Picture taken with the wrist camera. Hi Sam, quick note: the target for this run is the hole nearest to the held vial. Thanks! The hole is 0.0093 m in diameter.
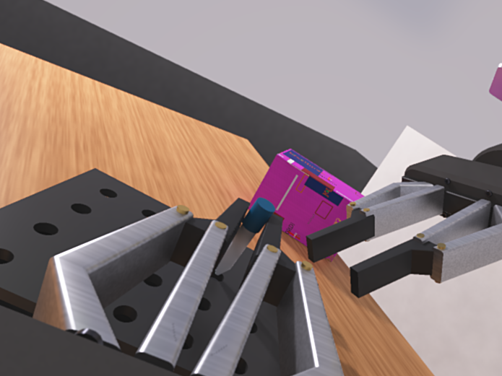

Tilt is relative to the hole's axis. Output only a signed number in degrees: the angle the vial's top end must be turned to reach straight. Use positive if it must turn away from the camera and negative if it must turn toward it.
4

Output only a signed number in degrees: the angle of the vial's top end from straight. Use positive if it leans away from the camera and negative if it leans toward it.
-4

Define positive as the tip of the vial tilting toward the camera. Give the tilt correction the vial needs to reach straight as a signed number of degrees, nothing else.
4

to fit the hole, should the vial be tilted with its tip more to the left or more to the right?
right
